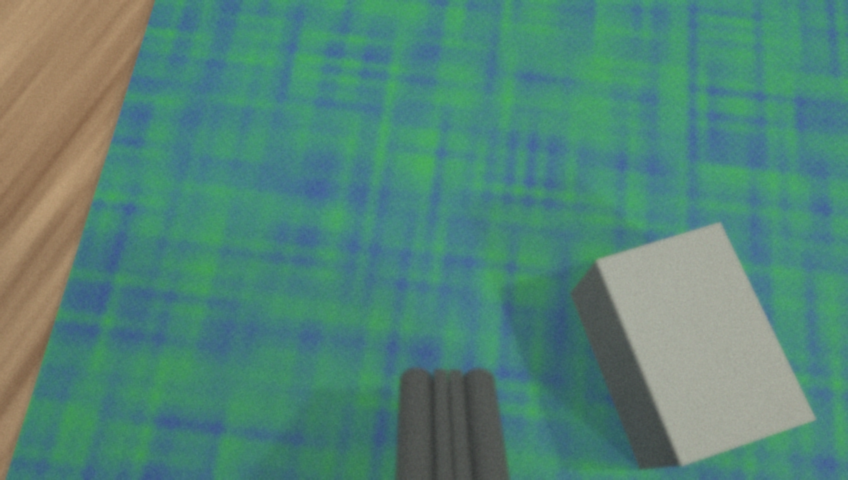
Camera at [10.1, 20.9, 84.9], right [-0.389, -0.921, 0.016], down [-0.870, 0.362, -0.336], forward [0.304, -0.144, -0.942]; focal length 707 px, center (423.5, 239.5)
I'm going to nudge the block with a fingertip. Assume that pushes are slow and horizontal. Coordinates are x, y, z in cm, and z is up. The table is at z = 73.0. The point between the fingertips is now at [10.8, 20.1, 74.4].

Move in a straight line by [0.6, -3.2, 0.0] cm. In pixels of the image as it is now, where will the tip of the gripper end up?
[622, 300]

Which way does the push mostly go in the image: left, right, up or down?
right

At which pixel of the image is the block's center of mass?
[679, 349]

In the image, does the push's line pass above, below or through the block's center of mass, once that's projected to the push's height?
Above it

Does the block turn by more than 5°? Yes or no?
Yes

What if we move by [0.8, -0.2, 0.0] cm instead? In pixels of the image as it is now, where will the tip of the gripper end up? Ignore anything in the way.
[434, 365]

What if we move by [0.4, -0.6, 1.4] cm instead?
[478, 368]
